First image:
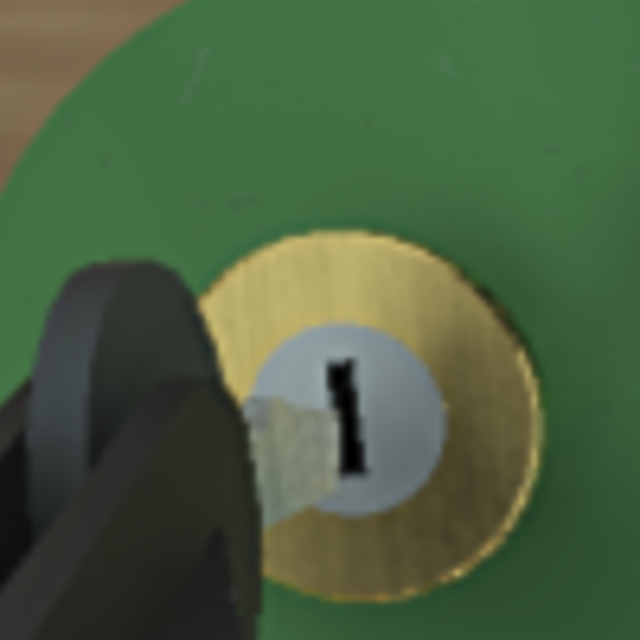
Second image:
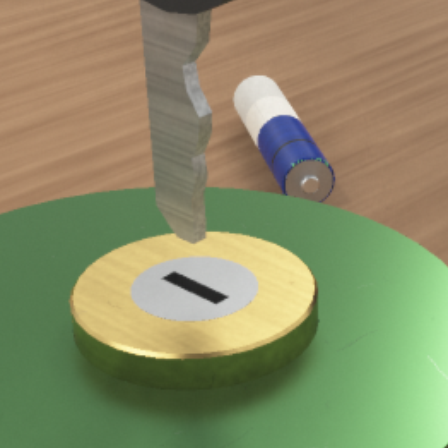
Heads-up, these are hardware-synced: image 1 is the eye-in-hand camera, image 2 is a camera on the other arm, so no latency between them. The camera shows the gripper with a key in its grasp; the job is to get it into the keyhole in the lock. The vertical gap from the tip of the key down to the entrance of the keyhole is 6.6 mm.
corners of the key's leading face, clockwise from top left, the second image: [177, 237], [189, 231], [205, 238], [193, 244]
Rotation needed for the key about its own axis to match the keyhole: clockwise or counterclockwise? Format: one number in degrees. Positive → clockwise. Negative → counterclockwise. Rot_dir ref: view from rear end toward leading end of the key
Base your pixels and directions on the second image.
0
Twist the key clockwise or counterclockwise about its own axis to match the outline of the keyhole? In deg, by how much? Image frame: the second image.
0°
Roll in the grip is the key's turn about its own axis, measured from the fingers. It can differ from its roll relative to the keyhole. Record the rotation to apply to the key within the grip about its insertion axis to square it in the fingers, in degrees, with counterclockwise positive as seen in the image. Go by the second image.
-6°
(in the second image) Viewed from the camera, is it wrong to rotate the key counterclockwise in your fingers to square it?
Yes
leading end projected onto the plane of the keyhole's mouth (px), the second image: [194, 287]
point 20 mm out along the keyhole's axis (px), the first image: [275, 446]
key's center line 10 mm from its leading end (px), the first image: [288, 441]
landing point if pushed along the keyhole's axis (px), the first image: [346, 419]
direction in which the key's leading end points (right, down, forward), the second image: [-0.02, 0.83, 0.55]
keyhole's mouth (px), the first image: [346, 419]
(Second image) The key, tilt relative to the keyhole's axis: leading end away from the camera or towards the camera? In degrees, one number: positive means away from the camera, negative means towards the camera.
0
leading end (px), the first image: [324, 427]
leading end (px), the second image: [191, 237]
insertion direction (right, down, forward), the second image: [-0.02, 0.83, 0.55]
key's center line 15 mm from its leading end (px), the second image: [183, 113]
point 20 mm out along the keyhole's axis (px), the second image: [184, 127]
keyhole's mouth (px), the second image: [194, 287]
